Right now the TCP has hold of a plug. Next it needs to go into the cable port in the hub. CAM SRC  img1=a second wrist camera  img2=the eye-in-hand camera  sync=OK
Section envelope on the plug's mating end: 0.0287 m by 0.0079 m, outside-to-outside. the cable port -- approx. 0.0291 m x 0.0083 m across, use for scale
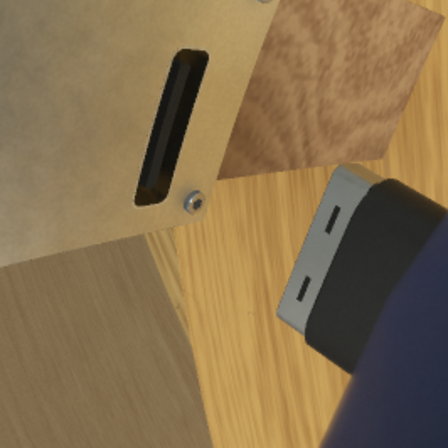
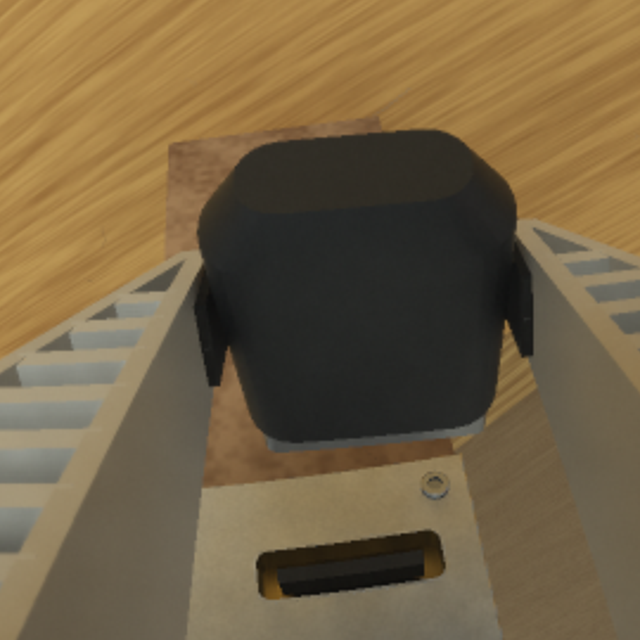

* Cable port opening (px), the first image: (169, 130)
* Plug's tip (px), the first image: (315, 241)
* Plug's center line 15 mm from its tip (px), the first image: (389, 289)
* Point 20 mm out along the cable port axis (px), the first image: (248, 183)
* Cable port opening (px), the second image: (350, 565)
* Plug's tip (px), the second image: (374, 419)
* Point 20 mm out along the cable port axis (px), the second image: (340, 516)
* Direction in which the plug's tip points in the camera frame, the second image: [0.04, 0.72, 0.69]
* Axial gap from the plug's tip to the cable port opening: 30.0 mm
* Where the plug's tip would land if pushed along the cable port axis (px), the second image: (382, 509)
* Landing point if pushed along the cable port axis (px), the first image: (195, 160)
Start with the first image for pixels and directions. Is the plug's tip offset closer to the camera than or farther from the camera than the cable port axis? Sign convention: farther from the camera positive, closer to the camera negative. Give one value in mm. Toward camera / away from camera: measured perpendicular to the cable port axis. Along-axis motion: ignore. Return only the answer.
+10.8
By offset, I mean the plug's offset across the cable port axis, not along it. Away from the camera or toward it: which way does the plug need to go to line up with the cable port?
toward
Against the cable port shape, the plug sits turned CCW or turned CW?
CW
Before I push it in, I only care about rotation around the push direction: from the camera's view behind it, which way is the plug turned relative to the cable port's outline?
Clockwise
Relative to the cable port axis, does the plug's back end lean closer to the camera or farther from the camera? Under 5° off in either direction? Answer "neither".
neither
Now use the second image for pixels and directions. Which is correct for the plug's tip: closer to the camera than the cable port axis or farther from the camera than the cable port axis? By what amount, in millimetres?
Farther, 9.0 mm
